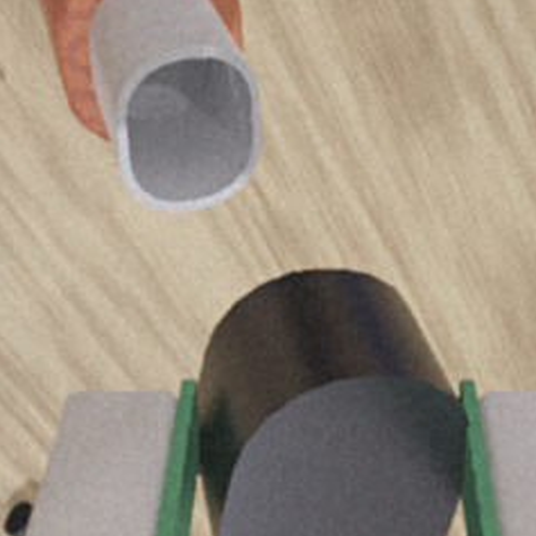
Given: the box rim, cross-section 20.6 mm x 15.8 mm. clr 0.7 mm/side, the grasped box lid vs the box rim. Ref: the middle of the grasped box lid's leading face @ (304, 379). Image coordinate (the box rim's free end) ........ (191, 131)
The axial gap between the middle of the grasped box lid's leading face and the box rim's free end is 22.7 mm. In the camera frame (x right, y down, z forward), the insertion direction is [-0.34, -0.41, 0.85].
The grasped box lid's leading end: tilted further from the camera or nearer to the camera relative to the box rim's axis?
further
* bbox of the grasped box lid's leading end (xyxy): [190, 266, 415, 483]
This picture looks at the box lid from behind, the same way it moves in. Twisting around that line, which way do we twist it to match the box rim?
Counterclockwise.
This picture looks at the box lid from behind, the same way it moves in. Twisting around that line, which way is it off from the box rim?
Clockwise.
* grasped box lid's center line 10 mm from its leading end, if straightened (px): (339, 456)
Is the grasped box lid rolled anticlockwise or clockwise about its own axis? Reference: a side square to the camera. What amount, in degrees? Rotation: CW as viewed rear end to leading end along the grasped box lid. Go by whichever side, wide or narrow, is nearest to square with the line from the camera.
27.3 deg clockwise
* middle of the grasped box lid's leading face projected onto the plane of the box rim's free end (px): (242, 243)
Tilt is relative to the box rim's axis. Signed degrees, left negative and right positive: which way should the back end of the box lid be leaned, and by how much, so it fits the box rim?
+3.7°
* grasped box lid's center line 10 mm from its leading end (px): (330, 453)
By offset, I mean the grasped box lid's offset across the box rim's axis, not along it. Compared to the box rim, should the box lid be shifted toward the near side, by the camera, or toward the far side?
Toward the near side, 17.2 mm.
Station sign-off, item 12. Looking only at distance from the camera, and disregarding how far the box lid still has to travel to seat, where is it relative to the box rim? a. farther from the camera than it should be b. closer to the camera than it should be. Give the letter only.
a
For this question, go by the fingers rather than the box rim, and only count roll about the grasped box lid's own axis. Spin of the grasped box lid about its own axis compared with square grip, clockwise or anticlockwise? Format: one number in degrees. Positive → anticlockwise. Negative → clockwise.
-12.7
